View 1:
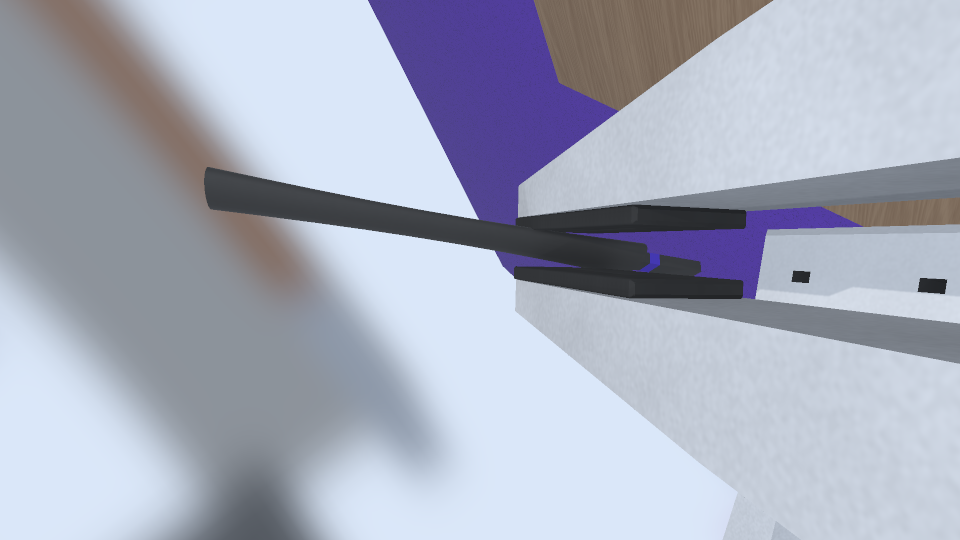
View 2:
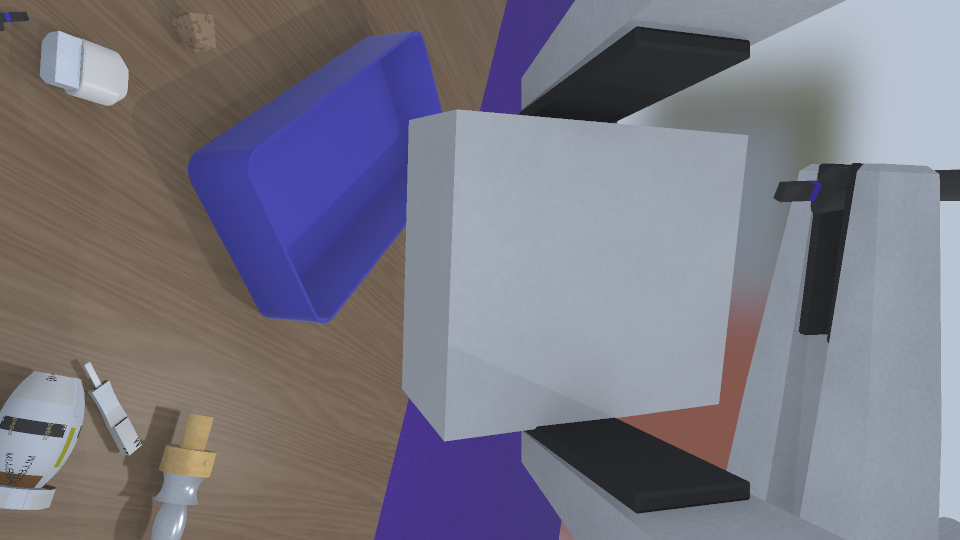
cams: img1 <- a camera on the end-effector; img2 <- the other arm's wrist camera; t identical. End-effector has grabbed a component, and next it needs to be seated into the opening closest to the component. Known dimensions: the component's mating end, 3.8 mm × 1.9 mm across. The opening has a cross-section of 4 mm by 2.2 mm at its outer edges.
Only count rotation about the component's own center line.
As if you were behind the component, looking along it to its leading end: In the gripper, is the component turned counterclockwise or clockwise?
Counterclockwise
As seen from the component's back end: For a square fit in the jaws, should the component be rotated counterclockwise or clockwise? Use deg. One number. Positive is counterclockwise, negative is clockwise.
-22
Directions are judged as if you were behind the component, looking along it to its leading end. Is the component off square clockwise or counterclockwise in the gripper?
Counterclockwise
